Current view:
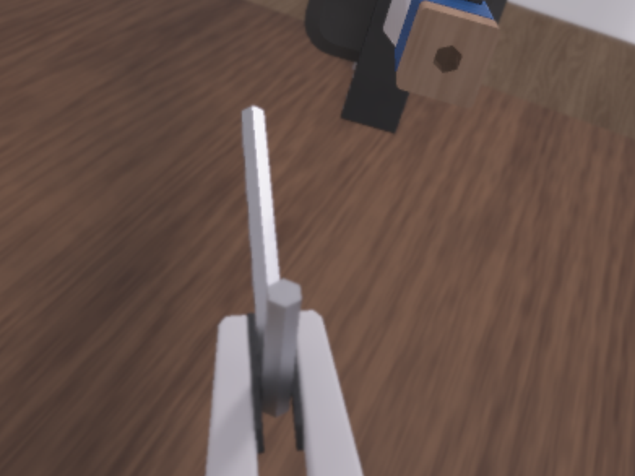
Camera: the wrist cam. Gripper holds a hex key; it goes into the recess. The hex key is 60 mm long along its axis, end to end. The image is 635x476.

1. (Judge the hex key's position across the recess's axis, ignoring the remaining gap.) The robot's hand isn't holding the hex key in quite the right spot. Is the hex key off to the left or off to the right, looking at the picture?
It's off to the left.
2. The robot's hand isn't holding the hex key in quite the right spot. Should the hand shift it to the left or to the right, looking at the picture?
It should shift it to the right.
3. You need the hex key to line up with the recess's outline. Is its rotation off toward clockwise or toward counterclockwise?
It's off toward counterclockwise.
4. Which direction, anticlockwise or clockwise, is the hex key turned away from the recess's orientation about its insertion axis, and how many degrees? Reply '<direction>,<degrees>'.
anticlockwise,12
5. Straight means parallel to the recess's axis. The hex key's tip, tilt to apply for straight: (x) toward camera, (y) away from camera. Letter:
y
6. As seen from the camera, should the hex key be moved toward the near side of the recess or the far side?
near
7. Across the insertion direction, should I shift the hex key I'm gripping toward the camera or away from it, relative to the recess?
I should shift it toward the camera.
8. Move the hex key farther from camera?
No
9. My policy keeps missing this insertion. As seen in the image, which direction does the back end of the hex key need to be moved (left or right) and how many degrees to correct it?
Left, 11 degrees
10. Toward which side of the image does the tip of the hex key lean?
Left
